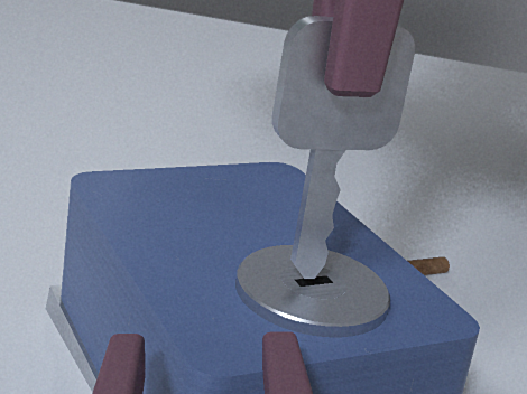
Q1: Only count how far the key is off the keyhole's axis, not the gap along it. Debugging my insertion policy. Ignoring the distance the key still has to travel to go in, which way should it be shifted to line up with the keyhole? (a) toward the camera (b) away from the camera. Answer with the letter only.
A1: b
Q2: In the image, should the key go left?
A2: No
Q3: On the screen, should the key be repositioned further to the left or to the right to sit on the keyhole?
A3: It should be repositioned further to the right.
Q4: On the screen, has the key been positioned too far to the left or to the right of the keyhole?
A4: It has been positioned too far to the left.
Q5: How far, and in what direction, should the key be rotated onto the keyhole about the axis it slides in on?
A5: 8.3 degrees counterclockwise
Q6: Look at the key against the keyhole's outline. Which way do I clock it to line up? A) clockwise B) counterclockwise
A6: B
